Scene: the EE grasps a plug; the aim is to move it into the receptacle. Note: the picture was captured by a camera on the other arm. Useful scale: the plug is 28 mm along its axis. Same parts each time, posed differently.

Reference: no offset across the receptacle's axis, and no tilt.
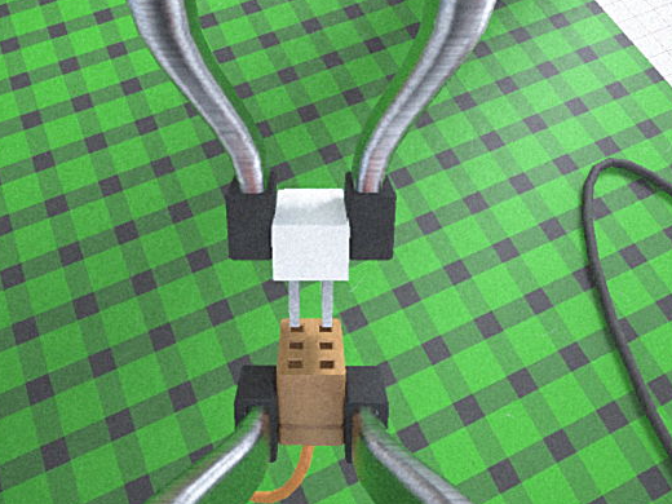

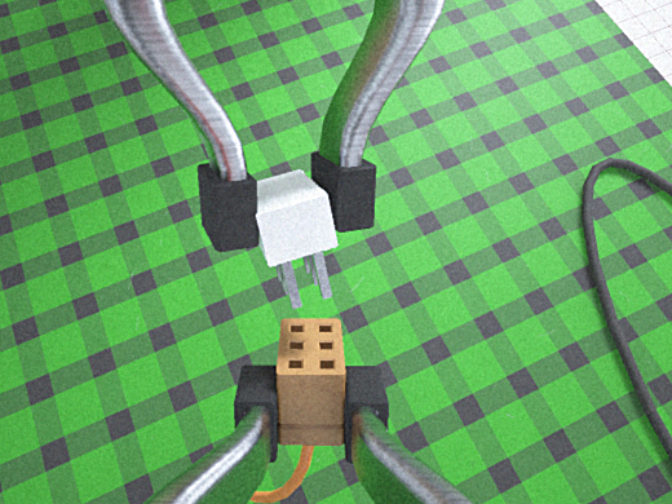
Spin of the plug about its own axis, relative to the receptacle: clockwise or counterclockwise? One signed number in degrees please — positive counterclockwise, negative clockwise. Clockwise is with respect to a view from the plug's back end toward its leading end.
15

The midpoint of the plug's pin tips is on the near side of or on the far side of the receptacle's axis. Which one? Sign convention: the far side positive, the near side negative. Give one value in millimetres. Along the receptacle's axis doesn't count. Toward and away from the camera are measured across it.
4.5

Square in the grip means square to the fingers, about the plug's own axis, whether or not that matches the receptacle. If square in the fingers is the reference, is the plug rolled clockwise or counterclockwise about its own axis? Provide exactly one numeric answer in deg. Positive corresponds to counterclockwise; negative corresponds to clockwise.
-7
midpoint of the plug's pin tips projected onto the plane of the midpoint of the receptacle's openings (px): (304, 334)
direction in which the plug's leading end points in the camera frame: [0.21, 0.91, 0.34]

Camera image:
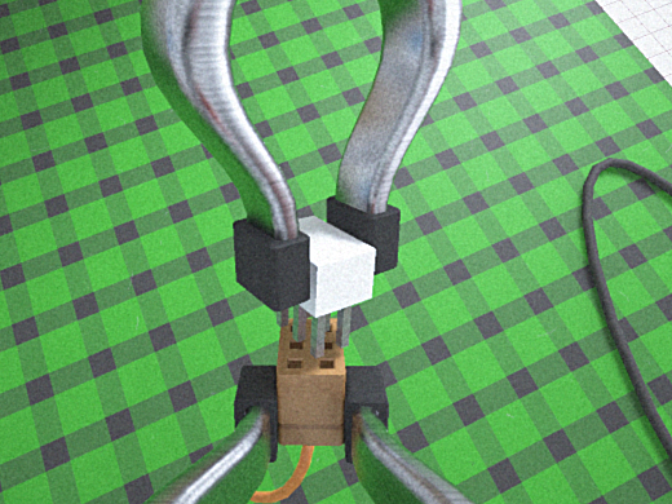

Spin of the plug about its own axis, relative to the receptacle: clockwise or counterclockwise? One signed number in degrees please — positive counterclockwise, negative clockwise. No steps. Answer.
35

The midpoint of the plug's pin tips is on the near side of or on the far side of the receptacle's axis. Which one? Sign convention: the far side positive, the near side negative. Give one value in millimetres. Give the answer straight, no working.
0.0

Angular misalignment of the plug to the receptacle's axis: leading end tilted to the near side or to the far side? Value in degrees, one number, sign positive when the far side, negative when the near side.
0

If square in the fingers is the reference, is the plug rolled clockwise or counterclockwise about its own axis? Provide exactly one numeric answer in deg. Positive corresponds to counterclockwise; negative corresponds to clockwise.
-1
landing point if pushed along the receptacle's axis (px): (311, 344)
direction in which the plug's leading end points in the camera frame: [-0.03, 0.93, 0.35]

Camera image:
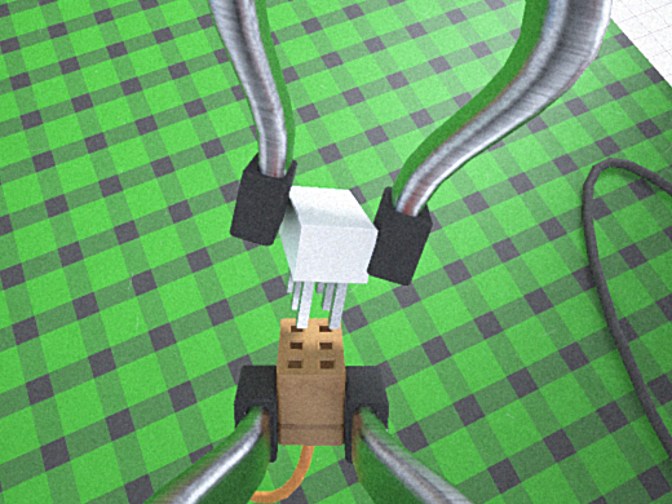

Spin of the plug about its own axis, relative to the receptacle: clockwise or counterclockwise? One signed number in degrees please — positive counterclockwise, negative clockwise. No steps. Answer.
11

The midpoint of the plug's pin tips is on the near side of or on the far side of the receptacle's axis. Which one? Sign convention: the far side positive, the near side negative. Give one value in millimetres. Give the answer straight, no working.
-1.9

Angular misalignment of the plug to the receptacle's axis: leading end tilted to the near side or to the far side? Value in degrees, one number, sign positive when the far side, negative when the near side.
0

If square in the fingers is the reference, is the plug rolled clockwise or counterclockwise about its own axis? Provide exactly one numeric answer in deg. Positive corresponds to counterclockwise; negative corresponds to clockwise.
17
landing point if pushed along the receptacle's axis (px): (311, 348)
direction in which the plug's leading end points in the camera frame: [-0.13, 0.92, 0.36]

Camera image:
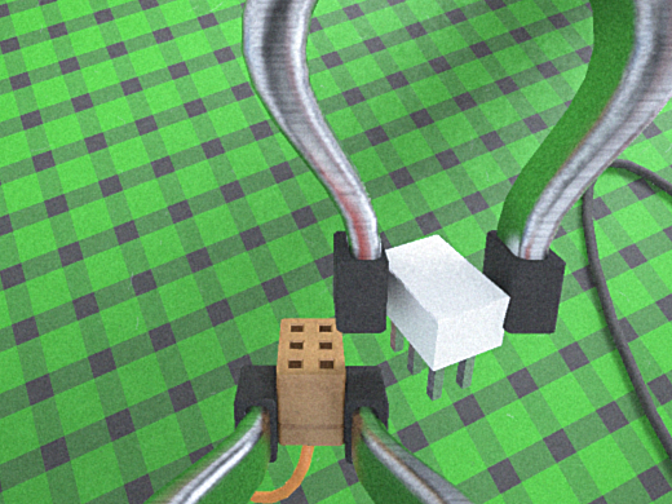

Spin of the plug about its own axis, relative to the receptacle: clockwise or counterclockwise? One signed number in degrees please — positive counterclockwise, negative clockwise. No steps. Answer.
23

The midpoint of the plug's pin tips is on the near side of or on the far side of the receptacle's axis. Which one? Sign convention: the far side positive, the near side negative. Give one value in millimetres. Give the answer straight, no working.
-8.9

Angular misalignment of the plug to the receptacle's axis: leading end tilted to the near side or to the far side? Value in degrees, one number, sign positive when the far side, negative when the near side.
11

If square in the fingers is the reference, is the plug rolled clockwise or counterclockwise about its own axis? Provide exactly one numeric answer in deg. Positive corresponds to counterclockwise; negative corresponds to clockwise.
23
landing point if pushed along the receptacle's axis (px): (427, 375)
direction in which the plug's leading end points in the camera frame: [0.06, 0.85, 0.52]

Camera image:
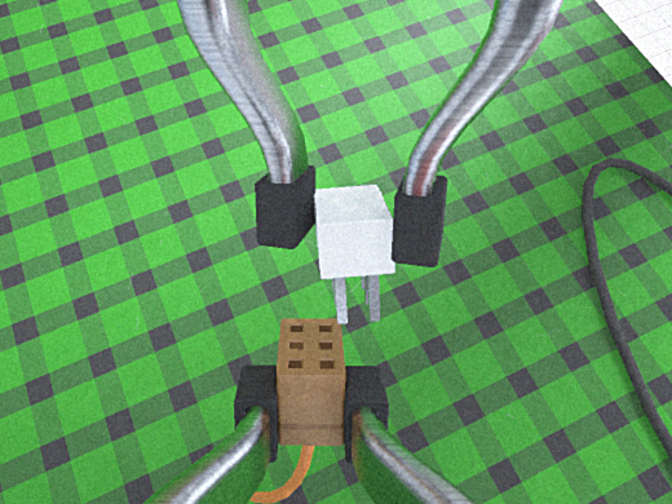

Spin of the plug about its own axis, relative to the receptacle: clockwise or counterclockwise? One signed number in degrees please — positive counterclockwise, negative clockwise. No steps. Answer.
2

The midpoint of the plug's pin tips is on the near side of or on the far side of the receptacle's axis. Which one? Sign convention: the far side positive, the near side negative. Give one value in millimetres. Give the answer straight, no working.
2.2

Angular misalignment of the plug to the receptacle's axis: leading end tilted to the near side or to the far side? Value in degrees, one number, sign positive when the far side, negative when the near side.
0

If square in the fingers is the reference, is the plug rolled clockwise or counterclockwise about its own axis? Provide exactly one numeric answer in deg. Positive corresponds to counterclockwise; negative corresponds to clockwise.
19
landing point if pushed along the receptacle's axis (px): (353, 340)
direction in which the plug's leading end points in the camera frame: [0.08, 0.93, 0.35]

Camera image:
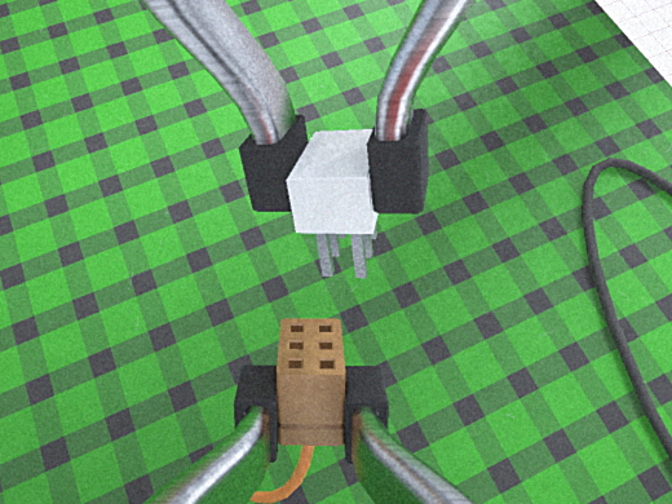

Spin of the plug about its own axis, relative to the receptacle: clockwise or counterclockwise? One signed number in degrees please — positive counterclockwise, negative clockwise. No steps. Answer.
-15

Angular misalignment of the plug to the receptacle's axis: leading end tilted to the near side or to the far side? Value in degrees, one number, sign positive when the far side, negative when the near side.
10

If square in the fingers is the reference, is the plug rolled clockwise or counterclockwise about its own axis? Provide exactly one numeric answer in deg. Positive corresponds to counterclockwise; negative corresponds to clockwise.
1
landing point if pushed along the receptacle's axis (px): (348, 344)
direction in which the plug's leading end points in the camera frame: [0.16, 0.86, 0.49]
